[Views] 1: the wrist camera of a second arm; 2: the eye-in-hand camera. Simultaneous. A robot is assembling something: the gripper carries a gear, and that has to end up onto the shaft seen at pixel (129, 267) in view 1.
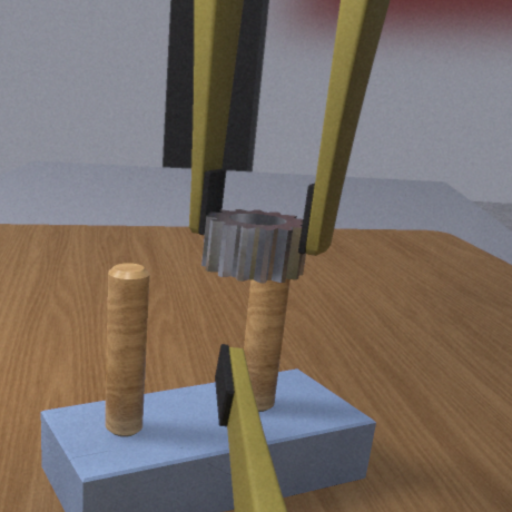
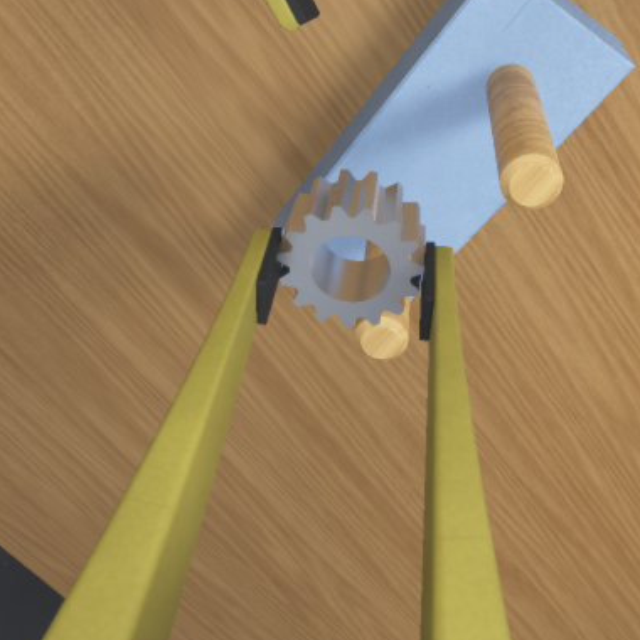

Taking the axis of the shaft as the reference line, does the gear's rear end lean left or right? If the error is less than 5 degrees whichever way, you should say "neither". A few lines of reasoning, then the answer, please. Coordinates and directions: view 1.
Leading end at (251, 268)
10 mm back along its center line: (256, 231)
If it were straight, that would be at (255, 231)
The difference has a component of 0.8 px right
At about 3.96 px/mm, that's 0.8 / 3.96 = 0.2 mm
Its rear end leans asin(0.2 / 10) = 1° that way, so its leading end points left
Final answer: neither
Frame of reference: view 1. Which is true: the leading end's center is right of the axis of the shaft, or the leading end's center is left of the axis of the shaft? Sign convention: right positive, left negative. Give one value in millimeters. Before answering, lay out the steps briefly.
Leading end at (251, 268), shaft at (129, 267)
Gap along the axis ≈ 3.5 mm
Pushed straight on, it lands at (250, 281)
Its miss has a component of 121.7 px right
Scale that way ≈ 3.7 px/mm
Offset = 121.7 / 3.7 = 32.9 mm
Final answer: 32.9
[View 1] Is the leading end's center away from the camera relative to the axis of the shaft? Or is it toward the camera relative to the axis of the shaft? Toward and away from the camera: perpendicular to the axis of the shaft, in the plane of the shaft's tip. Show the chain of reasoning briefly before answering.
View 1: leading end at (251, 268), shaft at (129, 267)
View 2: leading end at (356, 229), shaft at (532, 186)
Let g be the gap along the axis, d the offset away from view 1's camera, and s the offset to the right in view 1
s ≈ 32.9 mm
In view 1 it looks 0.7 mm out along the axis: 0.96 g + 0.29 d - 0.03 s = 0.7
In view 2 it looks 0.9 mm out along the axis: 0.48 g + 0.87 d + 0.14 s = 0.9
Solving: g = 3.7 mm, d = -6.3 mm
Final answer: Toward
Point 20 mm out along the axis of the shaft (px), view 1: (131, 196)
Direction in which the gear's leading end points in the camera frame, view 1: [-0.04, 0.93, 0.36]
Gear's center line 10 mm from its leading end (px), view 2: (351, 259)
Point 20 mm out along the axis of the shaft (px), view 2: (544, 243)
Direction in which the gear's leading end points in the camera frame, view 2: [0.09, -0.54, 0.84]
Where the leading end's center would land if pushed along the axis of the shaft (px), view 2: (358, 220)
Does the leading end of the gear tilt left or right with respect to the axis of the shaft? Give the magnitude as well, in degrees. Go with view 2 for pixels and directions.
1 degree right
